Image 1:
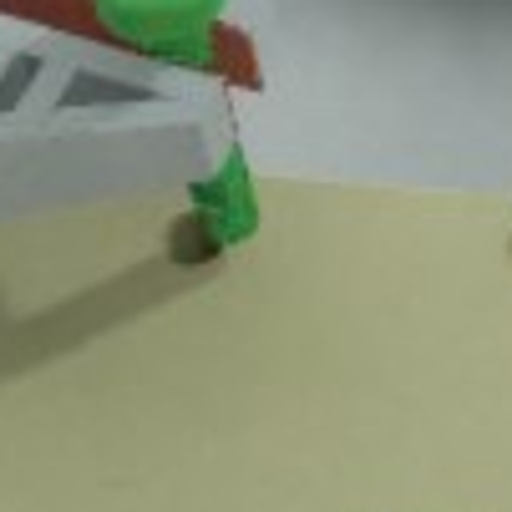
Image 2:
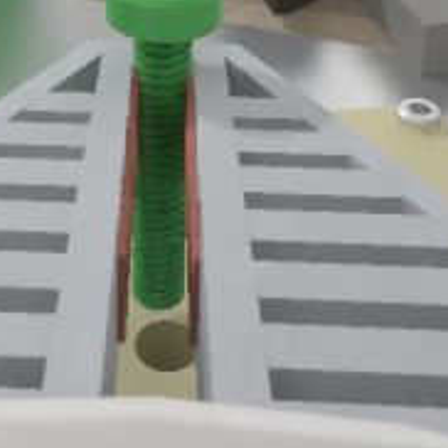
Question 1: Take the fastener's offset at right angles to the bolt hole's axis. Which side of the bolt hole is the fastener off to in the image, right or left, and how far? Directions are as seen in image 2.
Left, 1.0 mm
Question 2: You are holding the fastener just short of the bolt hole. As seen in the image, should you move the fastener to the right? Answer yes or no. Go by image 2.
Yes
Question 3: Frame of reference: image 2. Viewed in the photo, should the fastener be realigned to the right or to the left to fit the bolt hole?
Right
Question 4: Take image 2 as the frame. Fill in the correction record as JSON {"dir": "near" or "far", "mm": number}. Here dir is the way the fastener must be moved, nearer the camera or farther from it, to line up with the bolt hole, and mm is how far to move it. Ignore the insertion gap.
{"dir": "near", "mm": 4.4}
